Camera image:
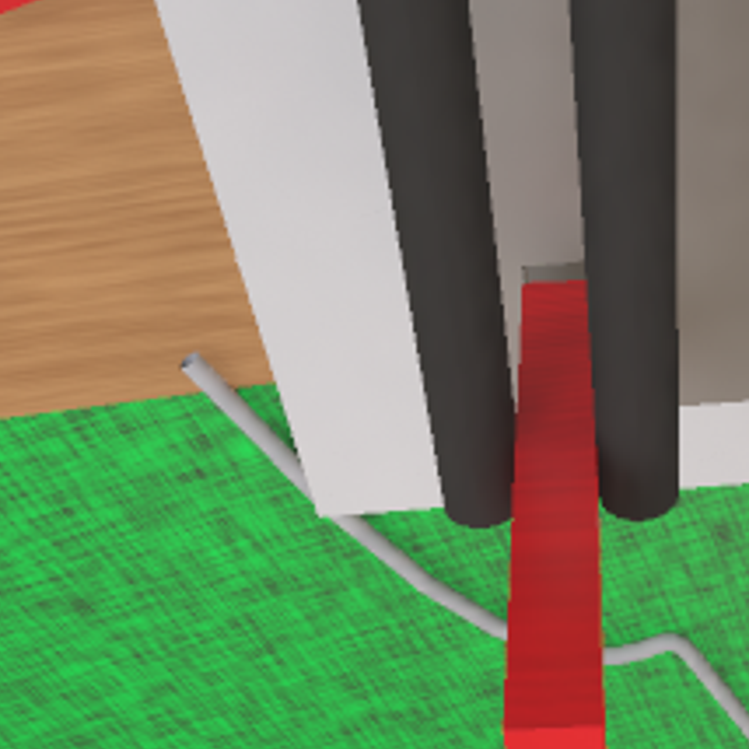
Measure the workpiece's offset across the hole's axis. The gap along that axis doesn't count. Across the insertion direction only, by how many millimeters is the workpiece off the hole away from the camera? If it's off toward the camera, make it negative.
-2.8 mm
